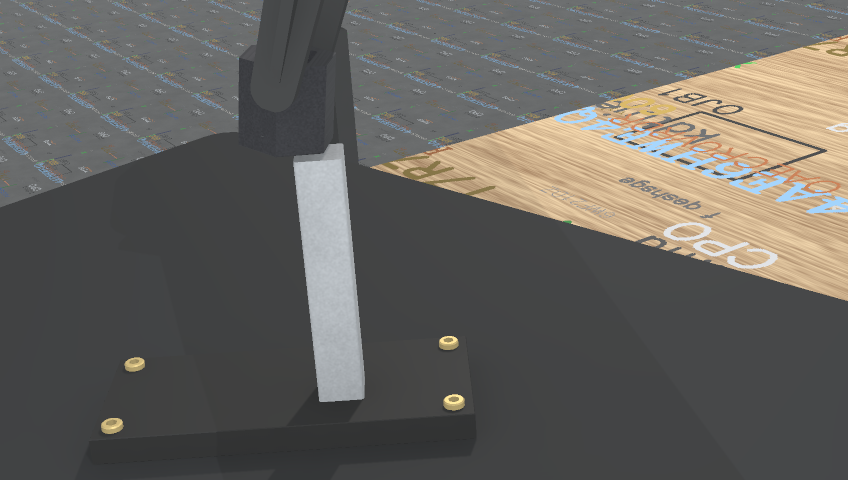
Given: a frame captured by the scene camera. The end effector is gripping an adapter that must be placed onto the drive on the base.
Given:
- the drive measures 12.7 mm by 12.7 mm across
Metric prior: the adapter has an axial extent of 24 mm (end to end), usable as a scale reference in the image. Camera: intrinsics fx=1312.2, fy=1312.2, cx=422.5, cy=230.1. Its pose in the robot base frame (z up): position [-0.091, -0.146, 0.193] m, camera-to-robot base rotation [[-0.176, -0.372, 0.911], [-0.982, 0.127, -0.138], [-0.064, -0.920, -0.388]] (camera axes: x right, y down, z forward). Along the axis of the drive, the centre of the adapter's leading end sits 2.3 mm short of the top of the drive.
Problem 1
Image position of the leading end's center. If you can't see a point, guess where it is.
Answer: [286, 141]
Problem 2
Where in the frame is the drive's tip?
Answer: [318, 152]
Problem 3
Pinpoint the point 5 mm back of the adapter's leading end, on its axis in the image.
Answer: [286, 124]
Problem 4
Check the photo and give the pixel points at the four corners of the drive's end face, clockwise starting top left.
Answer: [296, 146], [343, 143], [341, 159], [292, 162]
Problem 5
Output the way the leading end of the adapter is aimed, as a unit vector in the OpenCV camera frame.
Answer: [-0.06, 0.92, 0.38]
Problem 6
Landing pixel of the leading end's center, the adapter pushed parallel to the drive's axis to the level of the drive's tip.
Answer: [287, 150]
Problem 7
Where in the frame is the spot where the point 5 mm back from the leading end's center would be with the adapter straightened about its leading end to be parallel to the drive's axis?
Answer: [284, 124]
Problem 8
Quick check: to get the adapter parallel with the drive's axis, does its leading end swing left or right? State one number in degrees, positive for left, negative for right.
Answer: -7.1
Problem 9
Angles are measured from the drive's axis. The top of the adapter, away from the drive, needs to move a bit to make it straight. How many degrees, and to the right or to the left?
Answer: 7.1° to the left
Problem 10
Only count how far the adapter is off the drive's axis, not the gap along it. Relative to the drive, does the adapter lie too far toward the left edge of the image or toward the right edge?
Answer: It lies too far toward the left edge.
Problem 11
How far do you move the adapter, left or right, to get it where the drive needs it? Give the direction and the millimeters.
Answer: 8.1 mm right
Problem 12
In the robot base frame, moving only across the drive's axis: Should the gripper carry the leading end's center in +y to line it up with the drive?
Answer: No
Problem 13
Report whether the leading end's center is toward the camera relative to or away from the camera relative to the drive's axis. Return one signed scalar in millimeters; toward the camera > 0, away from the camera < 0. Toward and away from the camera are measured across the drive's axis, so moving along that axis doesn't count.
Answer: -4.7
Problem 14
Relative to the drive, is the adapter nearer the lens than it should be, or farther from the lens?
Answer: Farther
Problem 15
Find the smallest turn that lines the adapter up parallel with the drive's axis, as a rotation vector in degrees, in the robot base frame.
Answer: [-7, 1, 0]
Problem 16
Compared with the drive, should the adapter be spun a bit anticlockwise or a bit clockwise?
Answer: anticlockwise
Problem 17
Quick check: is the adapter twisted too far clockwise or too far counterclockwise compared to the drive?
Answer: clockwise
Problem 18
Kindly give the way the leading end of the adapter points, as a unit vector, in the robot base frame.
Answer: [0.01, 0.12, -0.99]
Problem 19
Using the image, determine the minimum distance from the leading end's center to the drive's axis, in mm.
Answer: 9.4 mm
